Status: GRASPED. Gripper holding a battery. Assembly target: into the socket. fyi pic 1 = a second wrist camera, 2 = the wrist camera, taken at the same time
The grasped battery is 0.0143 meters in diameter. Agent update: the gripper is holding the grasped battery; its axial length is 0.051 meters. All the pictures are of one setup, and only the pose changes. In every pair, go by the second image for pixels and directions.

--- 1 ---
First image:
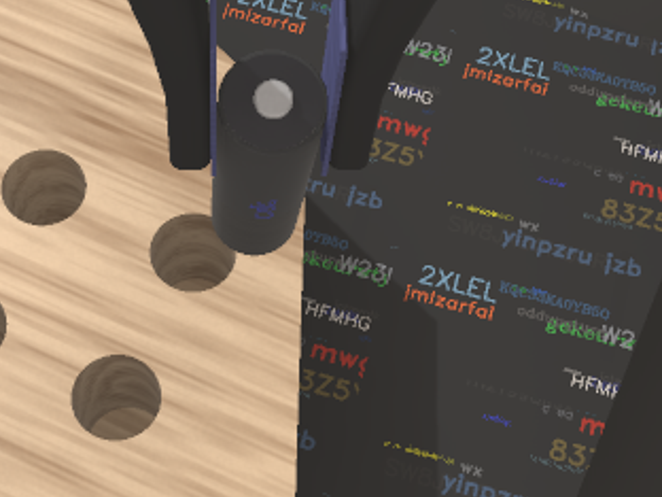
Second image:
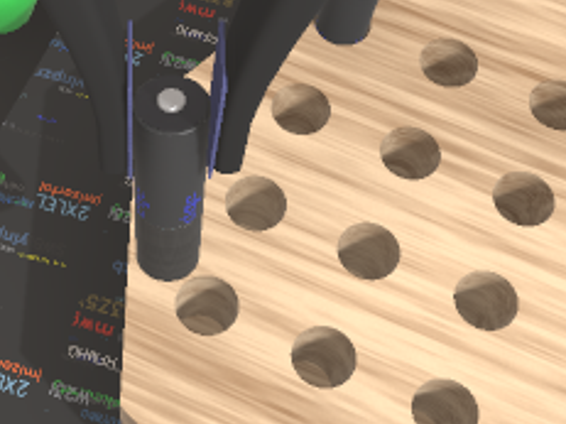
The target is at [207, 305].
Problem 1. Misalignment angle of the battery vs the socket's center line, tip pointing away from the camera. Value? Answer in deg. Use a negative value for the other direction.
-9.6
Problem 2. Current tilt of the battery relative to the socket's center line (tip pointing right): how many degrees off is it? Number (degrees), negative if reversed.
2.7
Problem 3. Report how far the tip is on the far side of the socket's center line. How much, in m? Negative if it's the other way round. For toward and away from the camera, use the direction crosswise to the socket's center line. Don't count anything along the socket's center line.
0.002
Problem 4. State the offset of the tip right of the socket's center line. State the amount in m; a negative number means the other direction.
-0.011
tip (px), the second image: [167, 255]
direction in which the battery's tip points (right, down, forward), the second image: [0.02, 0.50, 0.87]
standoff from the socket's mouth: 0.023 m

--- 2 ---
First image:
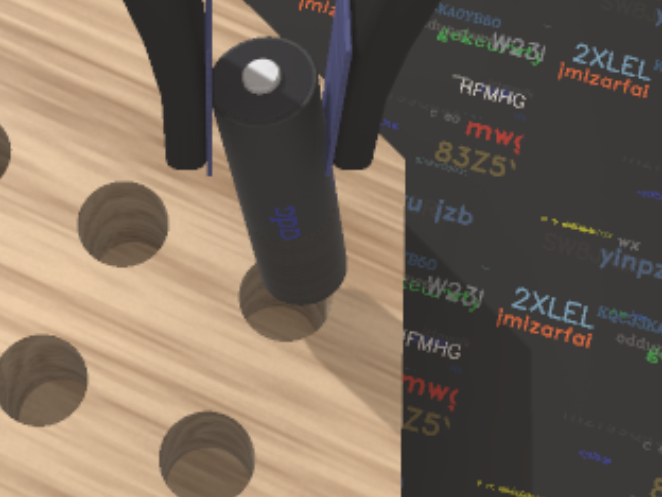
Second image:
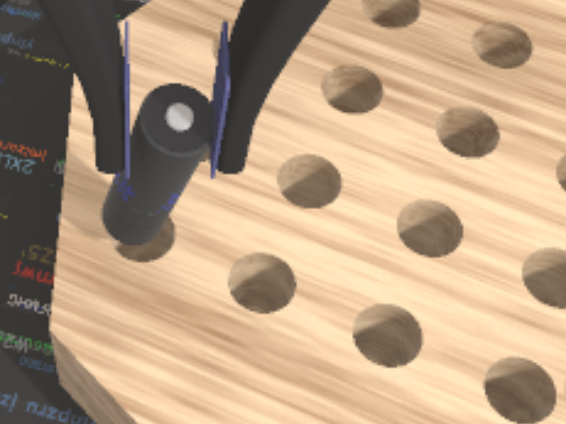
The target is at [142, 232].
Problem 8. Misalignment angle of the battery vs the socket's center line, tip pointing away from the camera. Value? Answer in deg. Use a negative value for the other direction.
9.7
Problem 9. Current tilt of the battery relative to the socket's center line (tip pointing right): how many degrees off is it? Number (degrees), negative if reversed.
-9.6
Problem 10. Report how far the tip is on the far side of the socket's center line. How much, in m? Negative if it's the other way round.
-0.002
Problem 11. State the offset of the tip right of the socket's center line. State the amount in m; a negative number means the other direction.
-0.002
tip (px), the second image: [132, 216]
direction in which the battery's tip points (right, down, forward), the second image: [-0.17, 0.26, 0.95]
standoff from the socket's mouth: 0.011 m

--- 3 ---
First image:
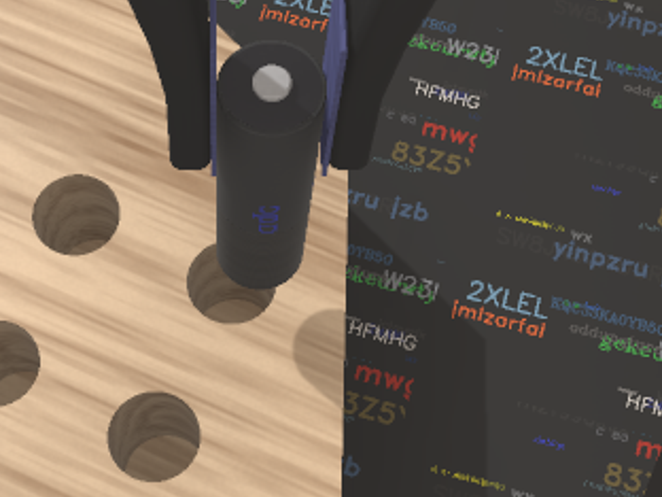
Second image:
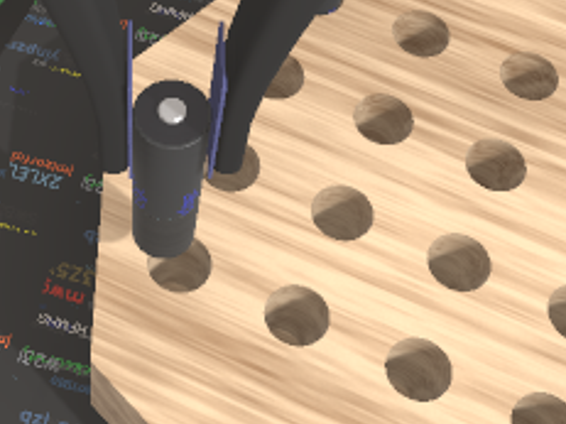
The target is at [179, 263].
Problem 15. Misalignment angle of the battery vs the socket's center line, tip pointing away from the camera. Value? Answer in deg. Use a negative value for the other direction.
2.3
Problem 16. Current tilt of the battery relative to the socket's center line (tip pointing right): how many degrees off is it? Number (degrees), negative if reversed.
1.5
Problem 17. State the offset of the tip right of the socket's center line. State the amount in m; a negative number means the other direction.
-0.005
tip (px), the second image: [163, 230]
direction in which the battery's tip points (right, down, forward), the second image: [0.00, 0.34, 0.94]
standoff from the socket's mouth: 0.016 m

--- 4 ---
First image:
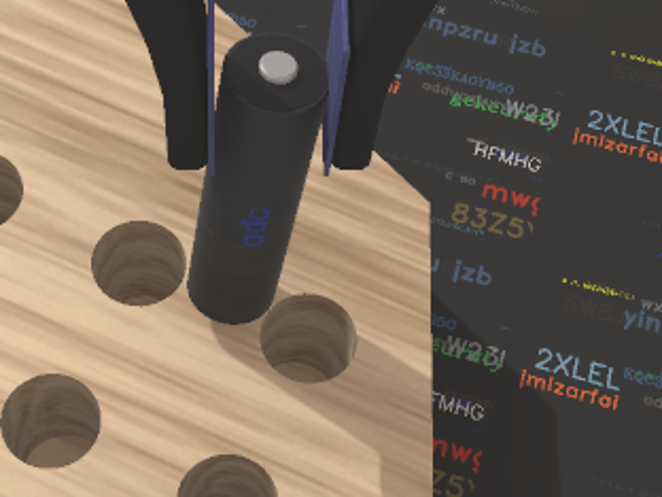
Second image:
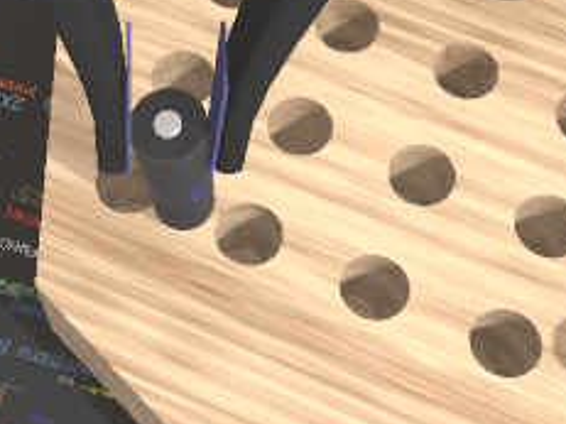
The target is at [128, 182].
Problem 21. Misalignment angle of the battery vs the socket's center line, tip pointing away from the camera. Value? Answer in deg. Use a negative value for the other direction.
8.9
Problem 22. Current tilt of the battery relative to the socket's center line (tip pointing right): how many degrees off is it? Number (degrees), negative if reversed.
5.0
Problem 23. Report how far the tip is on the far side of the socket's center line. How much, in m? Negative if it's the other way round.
-0.007
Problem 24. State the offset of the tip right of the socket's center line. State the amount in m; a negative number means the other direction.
0.013
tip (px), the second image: [183, 200]
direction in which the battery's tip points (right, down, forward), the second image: [0.11, 0.16, 0.98]
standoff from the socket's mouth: 0.004 m

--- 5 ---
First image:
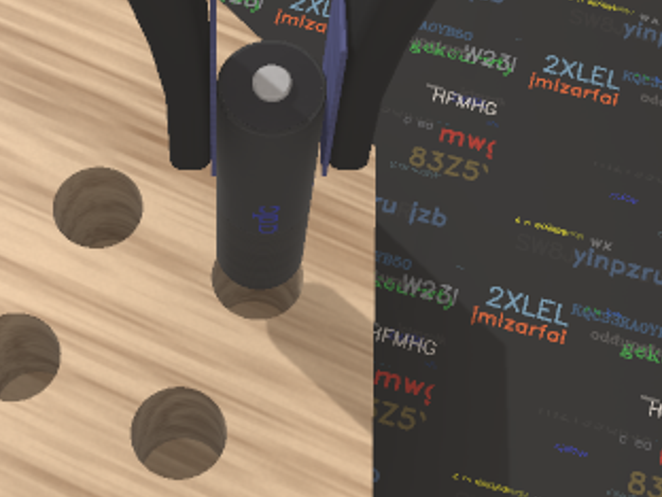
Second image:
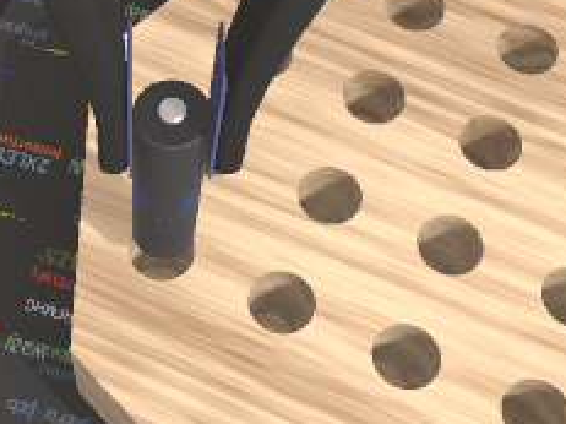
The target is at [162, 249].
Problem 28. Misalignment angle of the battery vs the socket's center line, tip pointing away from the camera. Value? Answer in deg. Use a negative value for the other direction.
0.0
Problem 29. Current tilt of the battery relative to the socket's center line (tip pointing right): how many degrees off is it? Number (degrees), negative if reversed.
0.0
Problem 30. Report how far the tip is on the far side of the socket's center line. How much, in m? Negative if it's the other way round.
0.000
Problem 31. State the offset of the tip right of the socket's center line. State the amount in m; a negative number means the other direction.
0.000
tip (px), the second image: [163, 230]
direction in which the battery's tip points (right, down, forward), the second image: [0.00, 0.34, 0.94]
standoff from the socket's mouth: 0.011 m

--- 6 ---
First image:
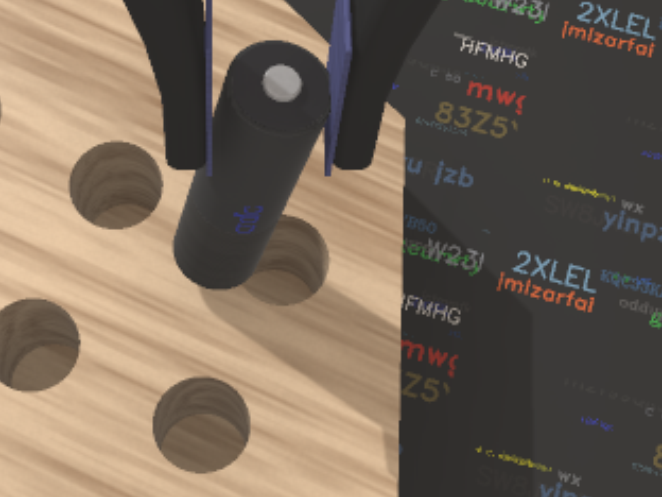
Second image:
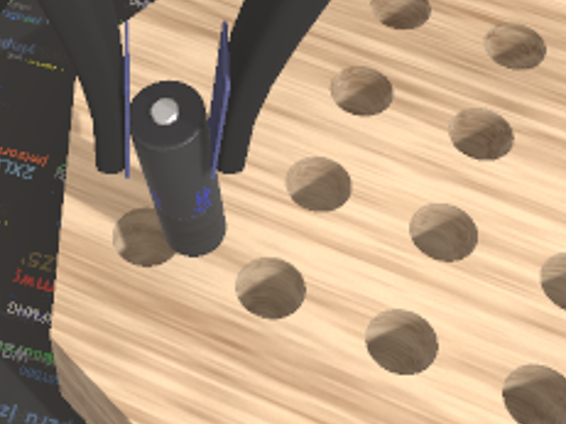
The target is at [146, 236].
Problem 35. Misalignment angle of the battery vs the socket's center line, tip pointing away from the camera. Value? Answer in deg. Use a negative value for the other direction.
7.3
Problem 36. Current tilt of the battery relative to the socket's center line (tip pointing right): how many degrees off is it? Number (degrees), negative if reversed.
9.1
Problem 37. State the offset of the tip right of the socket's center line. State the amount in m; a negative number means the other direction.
0.011
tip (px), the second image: [195, 228]
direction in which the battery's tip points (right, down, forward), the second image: [0.17, 0.33, 0.93]
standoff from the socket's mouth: 0.004 m
